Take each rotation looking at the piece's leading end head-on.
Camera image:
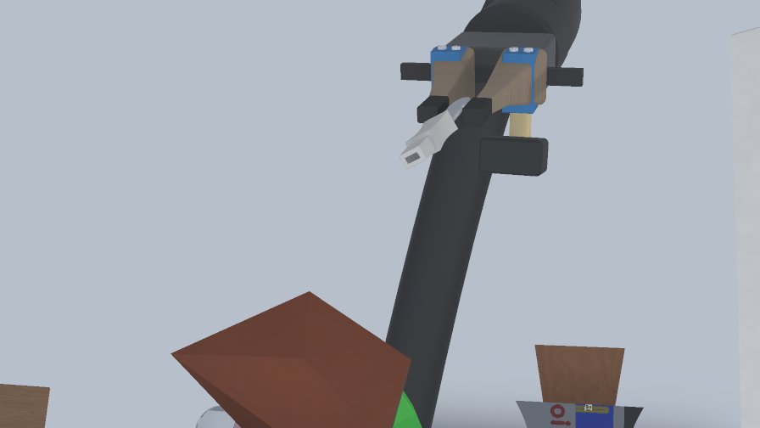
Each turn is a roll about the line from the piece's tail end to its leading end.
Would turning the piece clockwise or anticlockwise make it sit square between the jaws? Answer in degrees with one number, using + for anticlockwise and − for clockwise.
-29

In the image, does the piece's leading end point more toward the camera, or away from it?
Toward

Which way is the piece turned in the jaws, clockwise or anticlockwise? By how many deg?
Anticlockwise, 29 degrees
